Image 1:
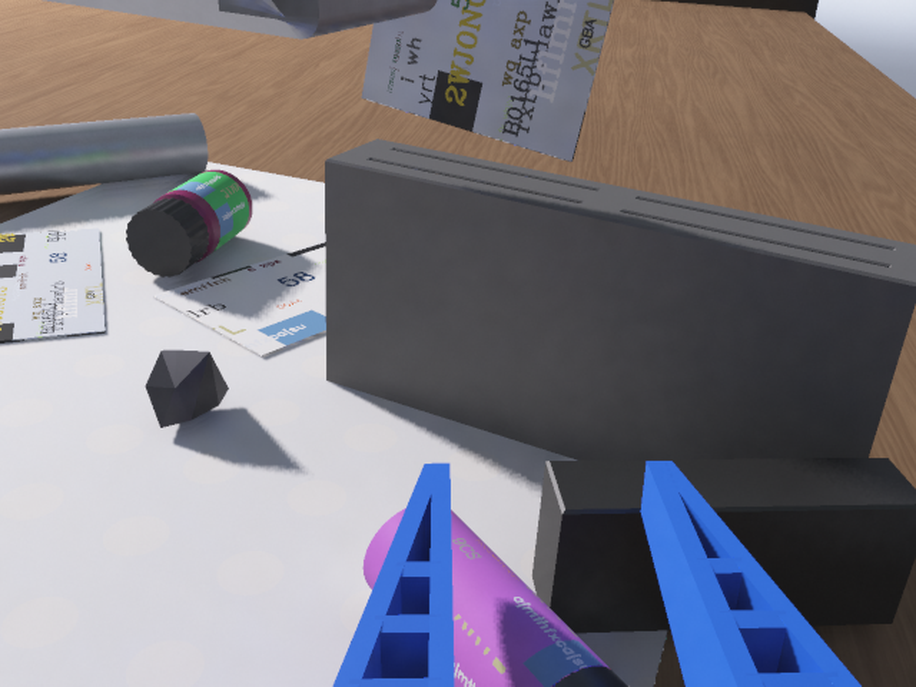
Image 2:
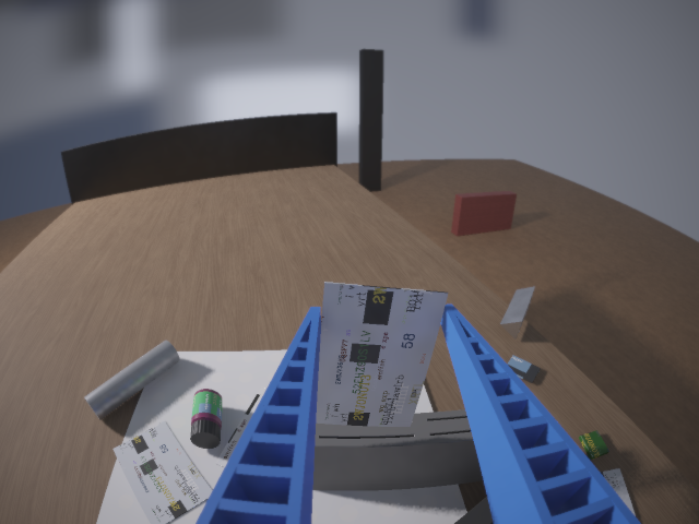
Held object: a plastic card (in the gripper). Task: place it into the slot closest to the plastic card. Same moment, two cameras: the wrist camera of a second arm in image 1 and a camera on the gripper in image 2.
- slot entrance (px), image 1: x=470, y=179
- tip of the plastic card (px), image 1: x=462, y=129
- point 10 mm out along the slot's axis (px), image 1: x=473, y=136
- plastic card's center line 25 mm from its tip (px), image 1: x=486, y=16
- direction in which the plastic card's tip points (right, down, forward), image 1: [-0.20, 0.89, 0.40]
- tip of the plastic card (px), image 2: x=362, y=425
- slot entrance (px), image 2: x=367, y=437
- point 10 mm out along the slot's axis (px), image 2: x=367, y=427
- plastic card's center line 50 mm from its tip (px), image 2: x=376, y=355
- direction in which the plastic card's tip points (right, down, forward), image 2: [-0.11, 0.92, 0.37]
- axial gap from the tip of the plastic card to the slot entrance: 11.1 mm
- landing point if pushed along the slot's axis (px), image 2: x=362, y=436
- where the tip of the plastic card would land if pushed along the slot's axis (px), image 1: x=460, y=176

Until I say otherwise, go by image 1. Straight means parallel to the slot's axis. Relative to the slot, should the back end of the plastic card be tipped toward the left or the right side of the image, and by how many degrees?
Toward the left side, 8 degrees

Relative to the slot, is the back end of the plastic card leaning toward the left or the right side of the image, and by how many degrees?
Toward the right side, 8 degrees

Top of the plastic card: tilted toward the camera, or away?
Away

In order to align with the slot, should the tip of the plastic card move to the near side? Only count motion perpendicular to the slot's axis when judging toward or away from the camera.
yes

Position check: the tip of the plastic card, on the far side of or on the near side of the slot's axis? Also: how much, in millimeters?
far side, 1.8 mm

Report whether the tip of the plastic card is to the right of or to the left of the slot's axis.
left

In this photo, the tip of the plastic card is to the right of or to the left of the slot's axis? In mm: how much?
left, 2.4 mm

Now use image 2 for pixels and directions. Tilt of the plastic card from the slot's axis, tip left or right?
left

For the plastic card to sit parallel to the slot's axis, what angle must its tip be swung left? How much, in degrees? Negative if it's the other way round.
-6

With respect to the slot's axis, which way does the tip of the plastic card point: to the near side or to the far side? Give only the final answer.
near side

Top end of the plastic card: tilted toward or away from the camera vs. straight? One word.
away

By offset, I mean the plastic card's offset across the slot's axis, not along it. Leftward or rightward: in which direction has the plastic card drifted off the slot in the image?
Leftward

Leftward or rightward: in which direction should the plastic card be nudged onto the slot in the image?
Rightward
